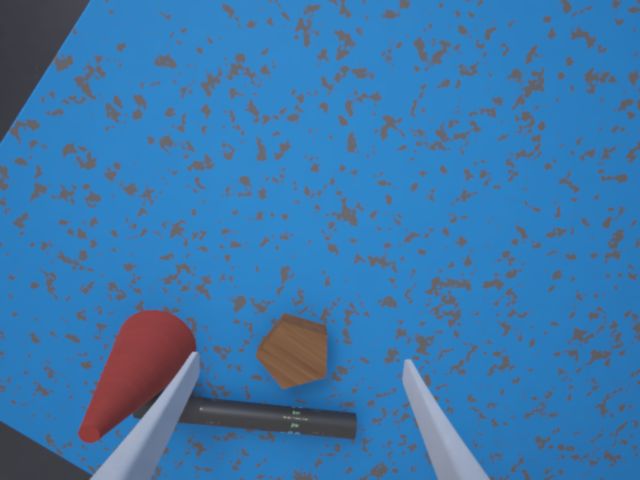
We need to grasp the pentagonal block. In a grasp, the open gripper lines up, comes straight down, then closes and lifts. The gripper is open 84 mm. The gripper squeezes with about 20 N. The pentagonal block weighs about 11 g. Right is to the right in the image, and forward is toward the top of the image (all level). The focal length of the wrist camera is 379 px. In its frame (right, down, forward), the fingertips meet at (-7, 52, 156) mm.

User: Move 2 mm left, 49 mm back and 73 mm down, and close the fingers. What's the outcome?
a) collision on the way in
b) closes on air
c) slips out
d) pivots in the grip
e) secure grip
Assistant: e
